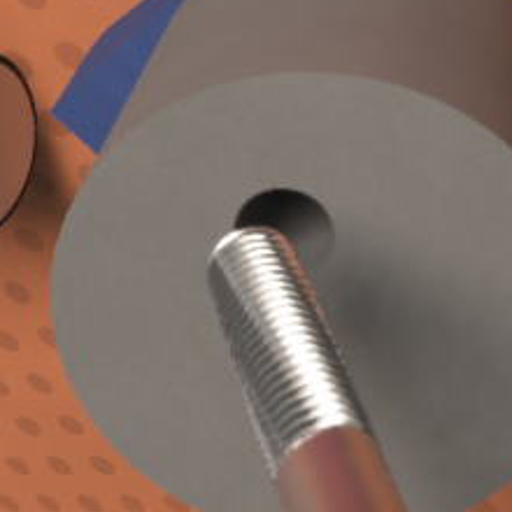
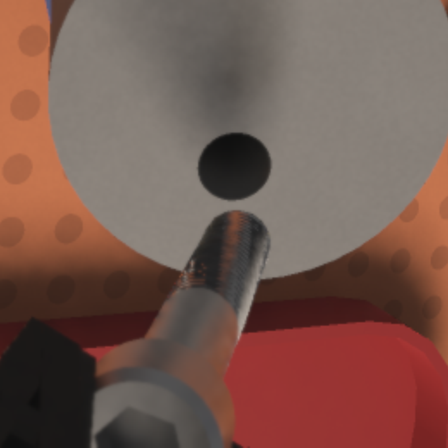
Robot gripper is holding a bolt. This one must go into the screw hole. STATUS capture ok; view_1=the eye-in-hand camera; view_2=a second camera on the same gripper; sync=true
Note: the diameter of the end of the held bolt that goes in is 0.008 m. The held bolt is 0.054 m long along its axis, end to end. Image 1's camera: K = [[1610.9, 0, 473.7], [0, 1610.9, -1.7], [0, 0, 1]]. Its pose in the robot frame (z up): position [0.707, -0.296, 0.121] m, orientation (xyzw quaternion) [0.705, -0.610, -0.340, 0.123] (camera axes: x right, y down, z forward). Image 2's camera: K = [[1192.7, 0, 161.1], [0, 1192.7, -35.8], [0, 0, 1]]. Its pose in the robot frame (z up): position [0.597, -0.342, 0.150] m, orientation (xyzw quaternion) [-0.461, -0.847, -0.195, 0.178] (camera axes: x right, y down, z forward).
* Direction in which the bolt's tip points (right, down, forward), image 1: [-0.32, -0.37, 0.87]
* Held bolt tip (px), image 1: [250, 265]
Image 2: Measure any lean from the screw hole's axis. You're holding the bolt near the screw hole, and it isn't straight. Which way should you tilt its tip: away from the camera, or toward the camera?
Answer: toward
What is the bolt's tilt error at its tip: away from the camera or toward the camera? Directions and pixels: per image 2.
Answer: The tip is off by 16° away from the camera.
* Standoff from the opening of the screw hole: 12.3 mm
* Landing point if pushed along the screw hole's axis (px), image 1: [271, 196]
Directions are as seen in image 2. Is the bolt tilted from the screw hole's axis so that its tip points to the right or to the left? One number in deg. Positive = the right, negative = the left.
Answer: 12
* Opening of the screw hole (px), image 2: [234, 166]
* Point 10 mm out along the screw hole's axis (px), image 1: [268, 290]
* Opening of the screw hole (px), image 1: [284, 233]
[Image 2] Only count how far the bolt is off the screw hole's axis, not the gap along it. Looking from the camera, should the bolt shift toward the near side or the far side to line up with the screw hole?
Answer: Near side
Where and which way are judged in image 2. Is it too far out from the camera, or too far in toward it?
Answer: Too far out from the camera, 3.3 mm.
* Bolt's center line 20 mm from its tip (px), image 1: [303, 403]
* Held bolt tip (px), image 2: [238, 241]
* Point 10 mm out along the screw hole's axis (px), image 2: [246, 203]
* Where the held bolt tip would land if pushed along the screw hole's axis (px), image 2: [224, 194]
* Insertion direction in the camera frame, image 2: [-0.08, -0.27, 0.96]
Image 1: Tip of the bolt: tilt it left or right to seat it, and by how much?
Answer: Right by 20°
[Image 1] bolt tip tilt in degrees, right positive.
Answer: -20
